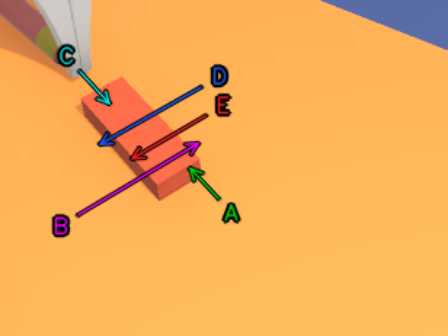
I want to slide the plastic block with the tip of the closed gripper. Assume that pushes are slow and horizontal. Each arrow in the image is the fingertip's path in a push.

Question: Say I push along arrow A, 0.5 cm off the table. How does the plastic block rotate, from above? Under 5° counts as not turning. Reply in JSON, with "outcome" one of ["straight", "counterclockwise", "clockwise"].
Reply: {"outcome": "straight"}
